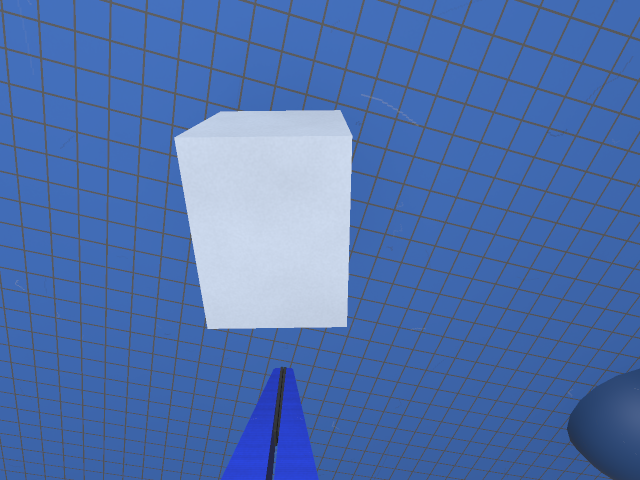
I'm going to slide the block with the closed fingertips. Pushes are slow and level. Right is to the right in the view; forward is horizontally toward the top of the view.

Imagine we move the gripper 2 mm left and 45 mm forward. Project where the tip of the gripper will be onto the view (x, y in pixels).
(271, 264)

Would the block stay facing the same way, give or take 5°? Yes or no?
Yes

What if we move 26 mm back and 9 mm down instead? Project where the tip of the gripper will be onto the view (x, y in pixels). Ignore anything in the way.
(288, 402)

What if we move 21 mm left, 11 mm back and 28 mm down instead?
(242, 345)

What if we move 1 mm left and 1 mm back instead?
(280, 375)

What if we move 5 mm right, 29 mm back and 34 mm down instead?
(301, 366)

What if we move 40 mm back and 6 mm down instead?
(288, 433)

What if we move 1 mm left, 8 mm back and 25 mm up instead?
(274, 453)

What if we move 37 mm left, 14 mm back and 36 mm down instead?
(210, 337)
